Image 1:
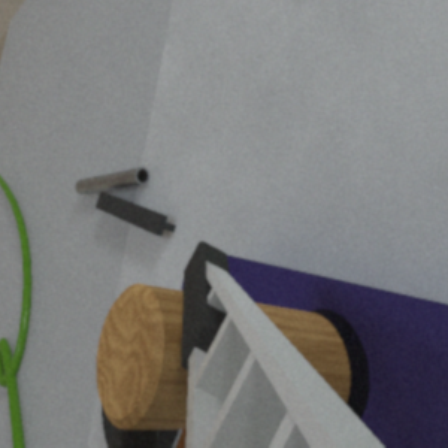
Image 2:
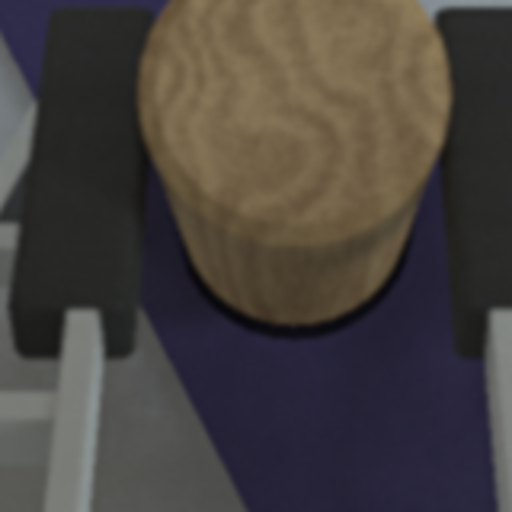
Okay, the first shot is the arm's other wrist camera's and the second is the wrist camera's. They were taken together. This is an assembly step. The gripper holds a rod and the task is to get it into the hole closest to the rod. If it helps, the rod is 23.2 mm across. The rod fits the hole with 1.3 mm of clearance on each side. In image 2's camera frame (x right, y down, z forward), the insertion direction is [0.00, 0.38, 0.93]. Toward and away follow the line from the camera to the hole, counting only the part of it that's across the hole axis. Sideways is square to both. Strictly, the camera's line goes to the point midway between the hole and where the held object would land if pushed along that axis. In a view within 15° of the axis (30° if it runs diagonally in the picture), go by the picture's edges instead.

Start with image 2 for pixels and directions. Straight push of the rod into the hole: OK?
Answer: Yes. It's lined up and straight, so push it straight in.
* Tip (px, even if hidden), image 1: (314, 367)
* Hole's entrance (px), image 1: (326, 367)
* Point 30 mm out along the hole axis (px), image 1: (241, 359)
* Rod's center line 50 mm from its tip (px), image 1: (153, 352)
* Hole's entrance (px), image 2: (294, 214)
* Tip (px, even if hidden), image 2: (294, 209)
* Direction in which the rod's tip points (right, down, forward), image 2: [0.00, 0.37, 0.93]
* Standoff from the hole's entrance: 5 mm
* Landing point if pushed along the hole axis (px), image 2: (294, 217)
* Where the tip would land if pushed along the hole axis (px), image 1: (327, 368)
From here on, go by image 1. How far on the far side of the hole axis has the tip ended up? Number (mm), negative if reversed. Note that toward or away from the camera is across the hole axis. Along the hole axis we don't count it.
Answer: 0
